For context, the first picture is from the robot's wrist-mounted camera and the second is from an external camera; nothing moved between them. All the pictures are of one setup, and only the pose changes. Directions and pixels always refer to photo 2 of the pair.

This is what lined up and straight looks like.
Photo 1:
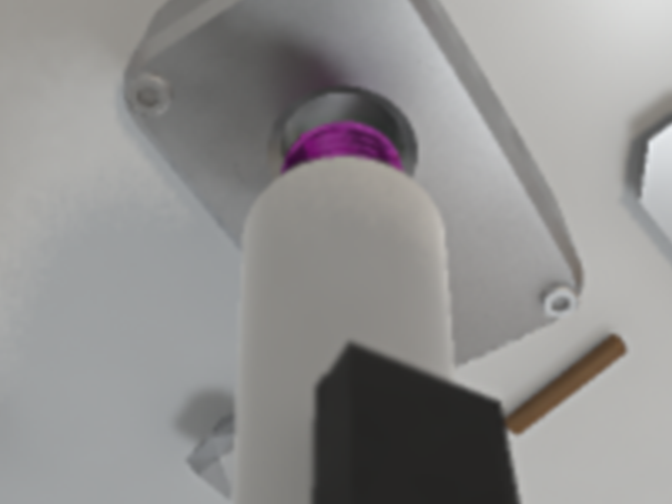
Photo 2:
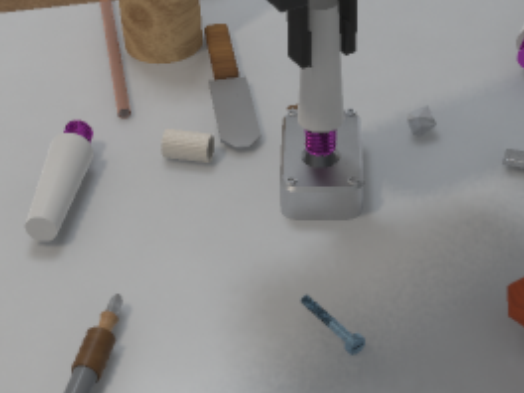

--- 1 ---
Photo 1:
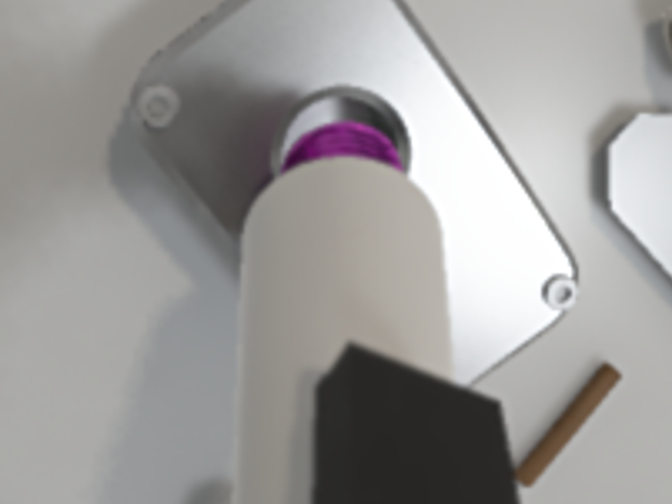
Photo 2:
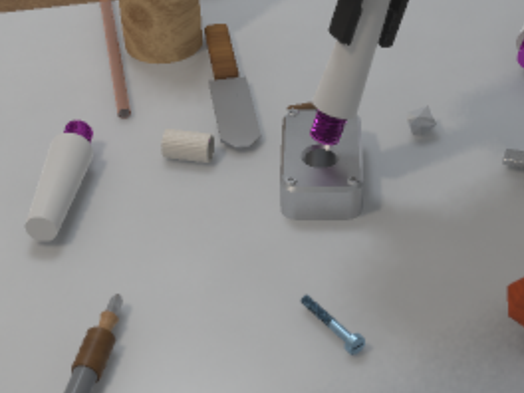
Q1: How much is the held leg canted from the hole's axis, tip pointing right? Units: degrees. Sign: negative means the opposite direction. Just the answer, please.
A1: -17

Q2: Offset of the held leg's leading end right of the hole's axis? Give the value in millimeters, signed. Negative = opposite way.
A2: +1.7

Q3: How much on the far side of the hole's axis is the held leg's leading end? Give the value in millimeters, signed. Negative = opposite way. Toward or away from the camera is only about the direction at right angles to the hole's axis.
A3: -0.9

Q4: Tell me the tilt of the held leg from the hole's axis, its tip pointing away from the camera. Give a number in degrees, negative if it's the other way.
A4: -10

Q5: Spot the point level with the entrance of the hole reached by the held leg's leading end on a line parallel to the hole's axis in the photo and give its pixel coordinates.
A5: [323, 156]

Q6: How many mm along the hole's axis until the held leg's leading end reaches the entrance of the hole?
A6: 11.7 mm

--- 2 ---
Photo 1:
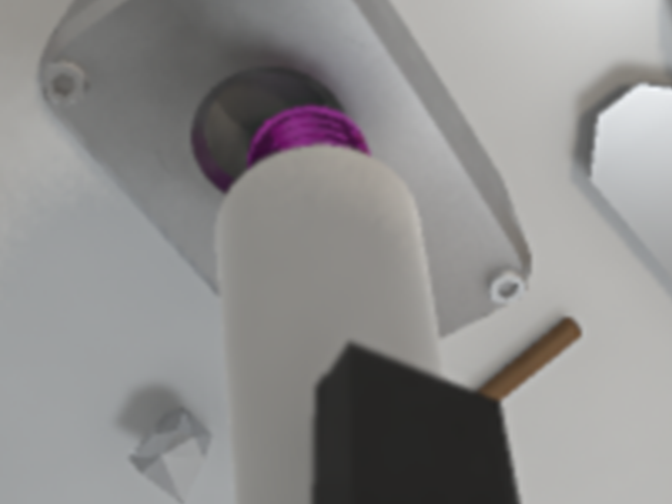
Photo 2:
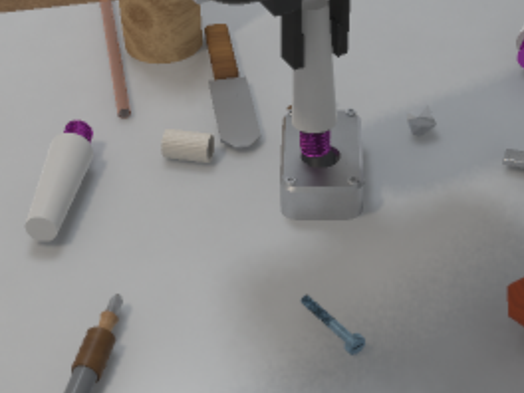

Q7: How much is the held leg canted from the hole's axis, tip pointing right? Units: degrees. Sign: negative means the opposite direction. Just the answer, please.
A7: +1

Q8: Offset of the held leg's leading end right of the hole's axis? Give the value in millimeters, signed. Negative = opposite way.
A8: -2.8

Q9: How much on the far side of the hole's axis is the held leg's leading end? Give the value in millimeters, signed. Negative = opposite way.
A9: +4.7

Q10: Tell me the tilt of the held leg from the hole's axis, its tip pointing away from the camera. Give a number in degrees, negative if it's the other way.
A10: -2

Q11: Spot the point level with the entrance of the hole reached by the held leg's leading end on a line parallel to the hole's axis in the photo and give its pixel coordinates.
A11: [315, 150]

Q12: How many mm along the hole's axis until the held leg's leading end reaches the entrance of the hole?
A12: 0.7 mm

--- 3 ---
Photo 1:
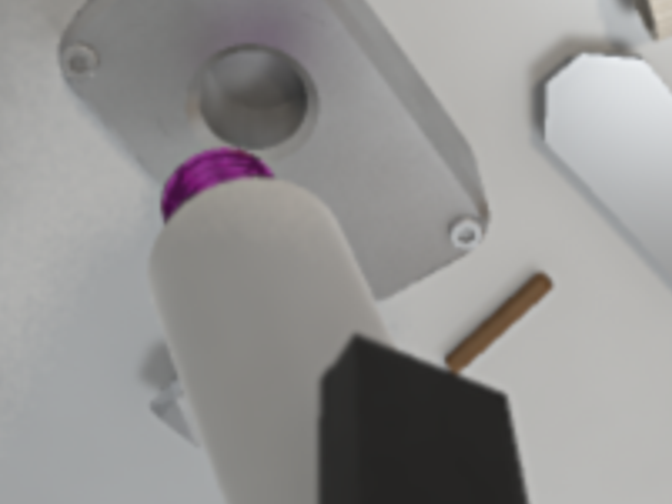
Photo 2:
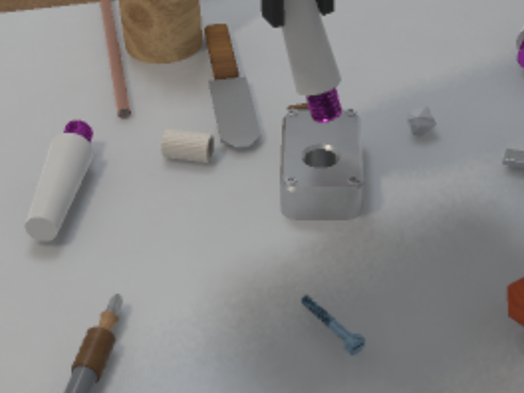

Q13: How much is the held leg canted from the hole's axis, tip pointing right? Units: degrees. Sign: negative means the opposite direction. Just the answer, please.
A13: +15

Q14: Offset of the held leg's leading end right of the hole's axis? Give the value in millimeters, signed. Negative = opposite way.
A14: +3.3

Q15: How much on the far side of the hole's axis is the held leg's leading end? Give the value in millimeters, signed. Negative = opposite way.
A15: +0.4

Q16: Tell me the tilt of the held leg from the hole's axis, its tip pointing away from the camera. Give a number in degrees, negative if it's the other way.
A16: -8

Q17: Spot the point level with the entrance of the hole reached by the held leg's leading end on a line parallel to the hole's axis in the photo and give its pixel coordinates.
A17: [327, 155]

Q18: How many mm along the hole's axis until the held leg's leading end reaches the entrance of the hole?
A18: 24.5 mm
